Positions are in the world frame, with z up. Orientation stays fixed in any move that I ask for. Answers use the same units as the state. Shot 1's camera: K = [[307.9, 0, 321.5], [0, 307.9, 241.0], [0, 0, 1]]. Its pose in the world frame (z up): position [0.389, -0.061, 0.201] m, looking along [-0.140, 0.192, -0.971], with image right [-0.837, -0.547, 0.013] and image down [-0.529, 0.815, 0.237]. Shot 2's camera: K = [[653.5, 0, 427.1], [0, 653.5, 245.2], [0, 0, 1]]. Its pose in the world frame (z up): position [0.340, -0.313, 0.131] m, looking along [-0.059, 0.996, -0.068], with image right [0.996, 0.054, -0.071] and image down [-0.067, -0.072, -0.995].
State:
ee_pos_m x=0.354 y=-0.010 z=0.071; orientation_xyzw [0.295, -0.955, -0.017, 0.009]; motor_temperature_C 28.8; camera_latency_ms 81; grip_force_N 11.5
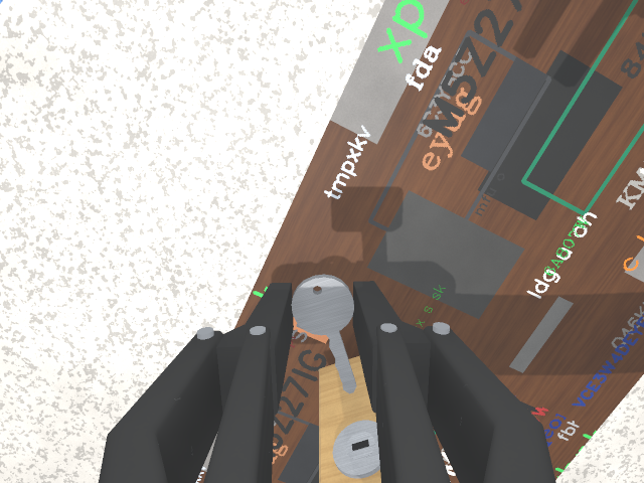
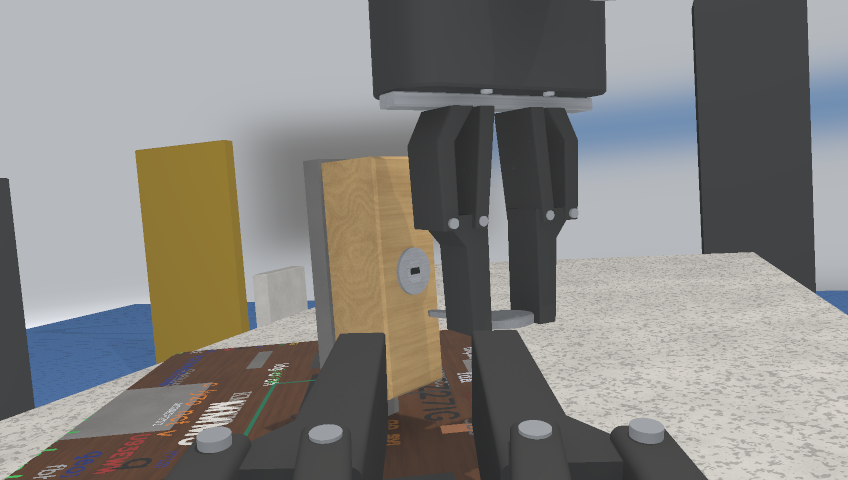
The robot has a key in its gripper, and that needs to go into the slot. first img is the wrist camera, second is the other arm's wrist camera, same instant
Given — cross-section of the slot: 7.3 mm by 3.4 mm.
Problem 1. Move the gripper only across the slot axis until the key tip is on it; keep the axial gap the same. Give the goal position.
x=0.355 y=-0.009 z=0.092

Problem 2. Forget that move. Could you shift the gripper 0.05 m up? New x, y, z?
x=0.354 y=-0.010 z=0.121
